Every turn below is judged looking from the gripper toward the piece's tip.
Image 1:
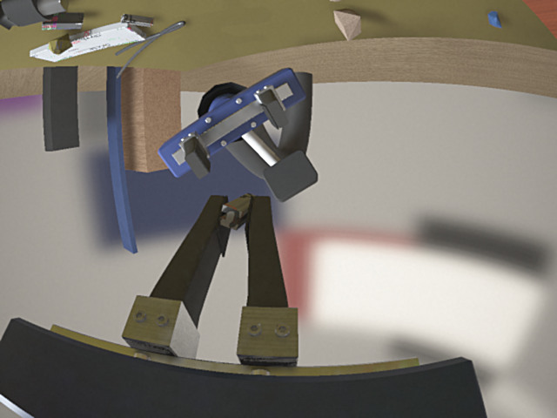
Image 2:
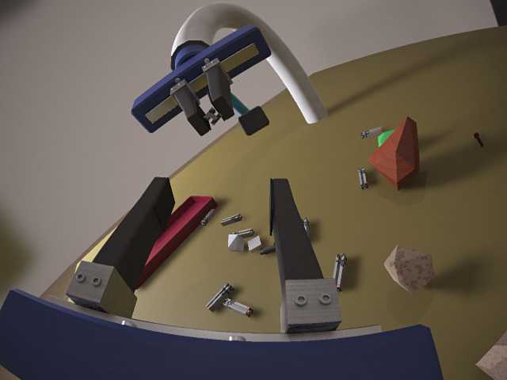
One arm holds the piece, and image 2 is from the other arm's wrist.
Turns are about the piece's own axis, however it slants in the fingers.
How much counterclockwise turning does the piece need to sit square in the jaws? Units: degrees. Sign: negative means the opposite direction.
18
